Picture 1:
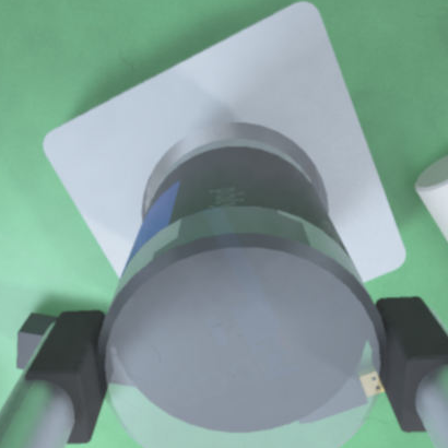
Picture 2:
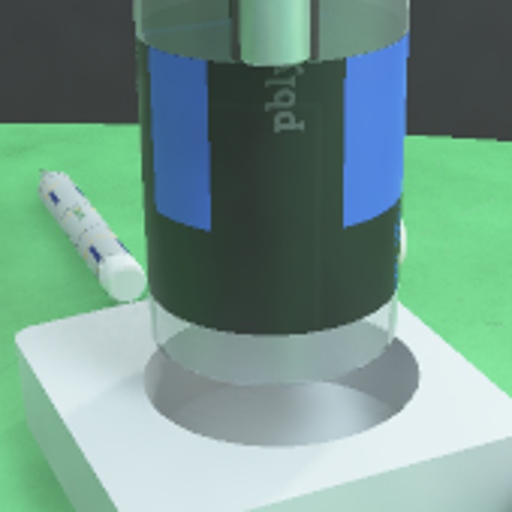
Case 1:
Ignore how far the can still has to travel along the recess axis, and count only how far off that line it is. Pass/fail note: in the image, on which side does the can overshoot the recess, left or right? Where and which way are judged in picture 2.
Left

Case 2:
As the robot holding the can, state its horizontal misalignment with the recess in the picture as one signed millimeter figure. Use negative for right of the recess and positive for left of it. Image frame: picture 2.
+1.6 mm
